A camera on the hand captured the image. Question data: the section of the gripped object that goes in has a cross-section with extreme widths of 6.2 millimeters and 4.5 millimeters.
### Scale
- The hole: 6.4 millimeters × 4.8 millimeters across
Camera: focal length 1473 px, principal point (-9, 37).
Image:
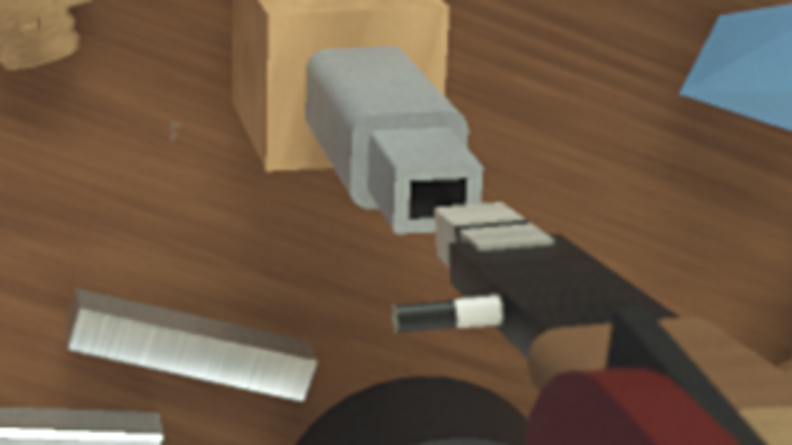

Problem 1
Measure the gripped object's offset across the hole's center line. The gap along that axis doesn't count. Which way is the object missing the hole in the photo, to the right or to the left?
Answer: It's missing it to the left.
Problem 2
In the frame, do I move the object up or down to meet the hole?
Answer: down
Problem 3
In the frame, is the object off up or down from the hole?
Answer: up
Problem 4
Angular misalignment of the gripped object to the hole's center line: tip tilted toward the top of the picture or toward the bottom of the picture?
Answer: Down
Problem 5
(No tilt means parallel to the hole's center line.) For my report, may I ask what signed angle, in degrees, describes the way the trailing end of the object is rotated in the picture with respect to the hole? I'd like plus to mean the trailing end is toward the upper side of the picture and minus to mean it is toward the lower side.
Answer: +10.3°
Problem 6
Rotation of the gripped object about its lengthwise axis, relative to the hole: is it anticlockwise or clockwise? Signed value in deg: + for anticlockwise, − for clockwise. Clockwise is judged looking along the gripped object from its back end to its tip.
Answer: +2.8
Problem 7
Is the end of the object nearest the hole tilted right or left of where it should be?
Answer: right
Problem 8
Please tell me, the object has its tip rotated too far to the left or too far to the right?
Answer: Too far to the right.
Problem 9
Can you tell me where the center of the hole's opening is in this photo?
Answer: (437, 198)
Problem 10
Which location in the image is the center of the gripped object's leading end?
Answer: (468, 228)
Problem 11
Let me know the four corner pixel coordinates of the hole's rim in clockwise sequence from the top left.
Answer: (409, 180), (467, 177), (465, 217), (408, 219)
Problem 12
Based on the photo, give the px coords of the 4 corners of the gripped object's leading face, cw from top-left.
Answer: (433, 207), (500, 201), (503, 249), (436, 255)
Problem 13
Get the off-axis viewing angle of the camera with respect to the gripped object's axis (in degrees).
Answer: 22.3 degrees
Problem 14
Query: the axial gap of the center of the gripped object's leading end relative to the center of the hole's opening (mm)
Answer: 25 mm
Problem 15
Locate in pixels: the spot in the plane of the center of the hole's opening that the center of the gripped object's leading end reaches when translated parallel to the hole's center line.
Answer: (393, 130)
